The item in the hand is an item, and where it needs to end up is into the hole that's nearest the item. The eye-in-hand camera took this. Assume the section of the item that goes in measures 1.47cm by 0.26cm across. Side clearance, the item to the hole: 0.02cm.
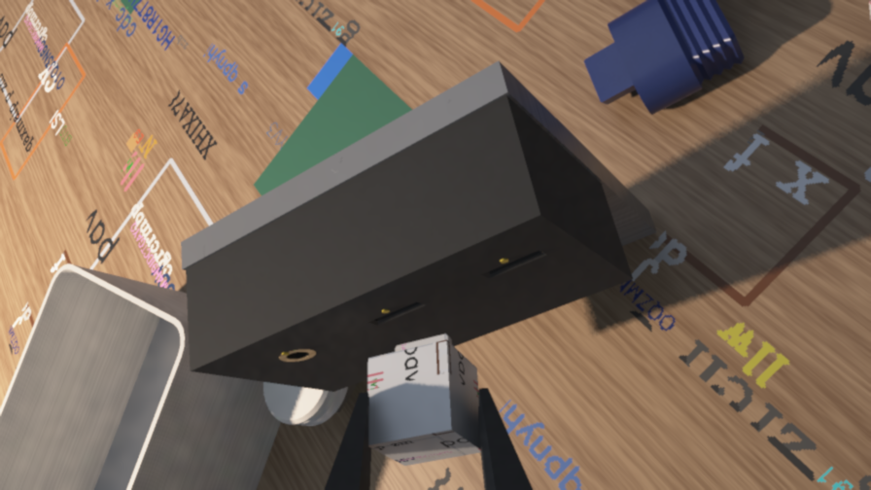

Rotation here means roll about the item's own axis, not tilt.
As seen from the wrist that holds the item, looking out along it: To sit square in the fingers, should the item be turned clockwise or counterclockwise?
clockwise

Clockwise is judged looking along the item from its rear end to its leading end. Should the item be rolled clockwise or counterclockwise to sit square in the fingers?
clockwise

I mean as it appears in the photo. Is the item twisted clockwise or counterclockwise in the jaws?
counterclockwise
